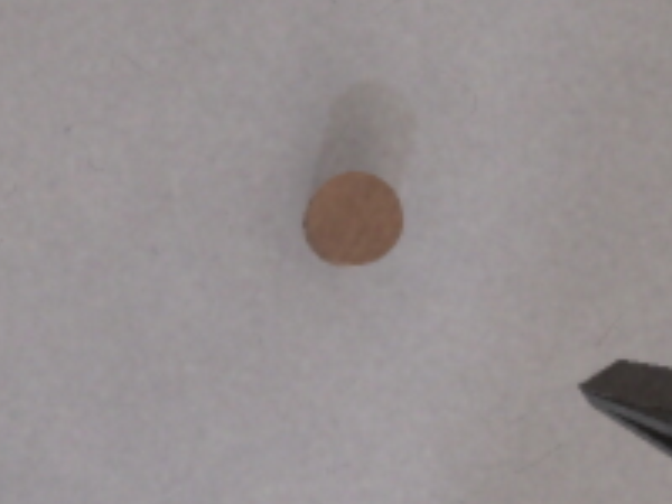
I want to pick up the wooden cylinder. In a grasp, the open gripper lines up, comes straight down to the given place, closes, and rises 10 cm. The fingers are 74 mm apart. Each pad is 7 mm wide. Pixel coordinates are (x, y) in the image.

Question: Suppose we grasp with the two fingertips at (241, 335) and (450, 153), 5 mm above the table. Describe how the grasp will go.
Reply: It's held firmly, and lifts cleanly.
